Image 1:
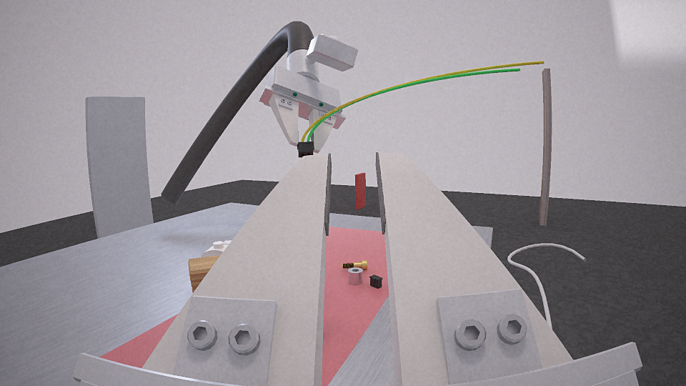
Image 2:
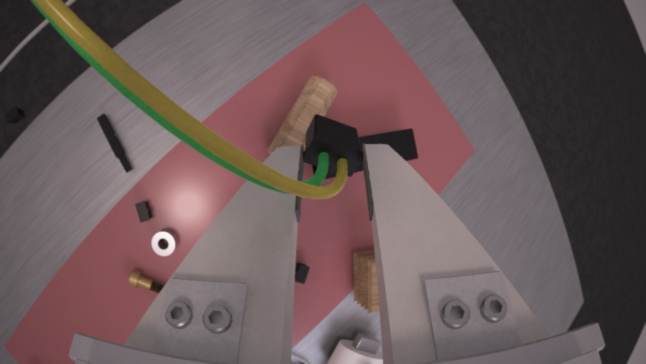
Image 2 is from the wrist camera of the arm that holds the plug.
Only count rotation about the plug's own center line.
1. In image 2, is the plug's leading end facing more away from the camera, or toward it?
Away

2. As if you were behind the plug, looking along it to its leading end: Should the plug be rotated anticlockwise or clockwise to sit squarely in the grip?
Anticlockwise
